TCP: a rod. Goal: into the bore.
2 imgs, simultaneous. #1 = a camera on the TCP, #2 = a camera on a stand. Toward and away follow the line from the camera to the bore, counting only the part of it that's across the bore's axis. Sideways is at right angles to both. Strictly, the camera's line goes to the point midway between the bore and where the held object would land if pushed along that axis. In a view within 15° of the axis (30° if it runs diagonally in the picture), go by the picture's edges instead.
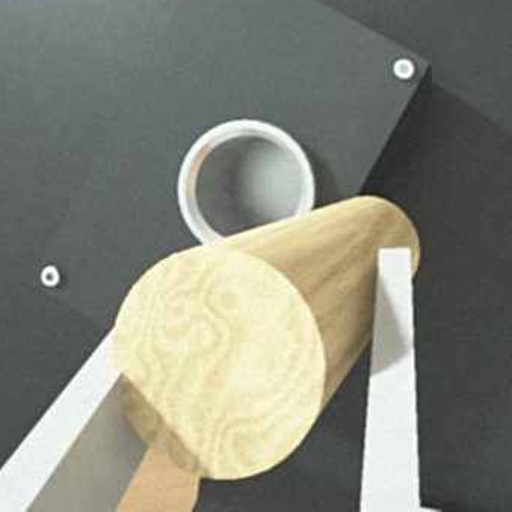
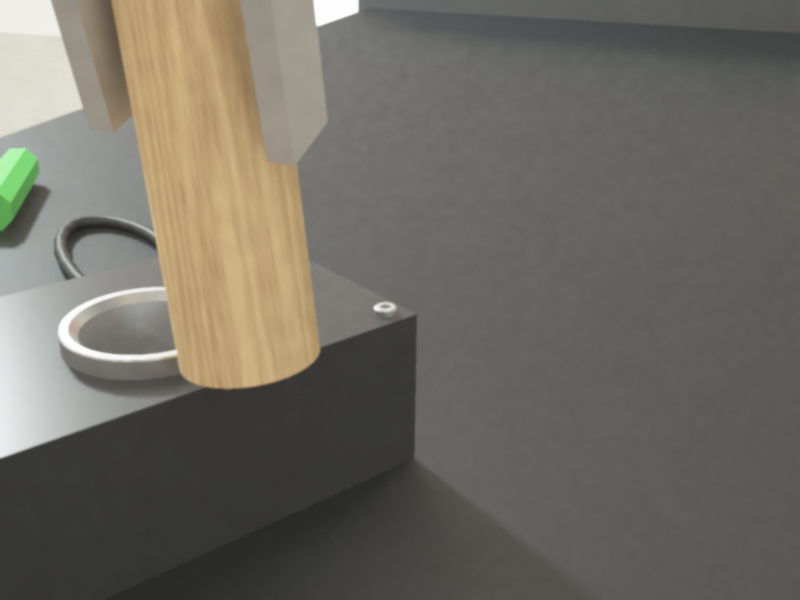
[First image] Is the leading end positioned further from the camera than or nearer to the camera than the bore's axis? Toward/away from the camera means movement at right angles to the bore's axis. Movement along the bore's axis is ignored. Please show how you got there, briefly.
The first image: leading end at (367, 249), bore at (245, 189)
The second image: leading end at (250, 356), bore at (147, 320)
Let g be the gap along the axis, d the offset away from the first image's camera, and s the offset downward in the first image
s ≈ 29.8 mm
In the first image it looks -28.0 mm out along the axis: 0.35 g + 0.9 d - 0.25 s = -28.0
In the second image it looks -9.3 mm out along the axis: 0.91 g + 0.07 d - 0.41 s = -9.3
Solving: g = 5.1 mm, d = -24.8 mm
Answer: Nearer

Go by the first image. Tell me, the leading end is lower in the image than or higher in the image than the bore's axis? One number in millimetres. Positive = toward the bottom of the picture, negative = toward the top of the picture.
29.8

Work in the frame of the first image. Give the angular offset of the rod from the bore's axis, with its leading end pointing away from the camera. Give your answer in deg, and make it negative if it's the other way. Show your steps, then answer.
Leading end at (367, 249)
50 mm back along its center line: (300, 298)
If it were straight, that would be at (329, 301)
The difference has a component of 25.4 px further from the camera
At about 5.56 px/mm, that's 25.4 / 5.56 = 4.6 mm
Its rear end leans asin(4.6 / 50) = 5° that way, so its leading end points nearer to the camera
Answer: -5
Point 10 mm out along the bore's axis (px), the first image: (231, 192)
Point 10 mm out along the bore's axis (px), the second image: (143, 280)
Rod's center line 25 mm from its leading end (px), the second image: (232, 239)
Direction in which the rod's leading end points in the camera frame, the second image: [0.09, 0.93, 0.36]
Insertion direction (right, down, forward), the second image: [-0.01, 0.92, 0.40]
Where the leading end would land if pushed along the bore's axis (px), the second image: (251, 378)
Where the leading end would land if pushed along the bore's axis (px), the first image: (369, 246)

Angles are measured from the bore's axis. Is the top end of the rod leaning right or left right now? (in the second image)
Left
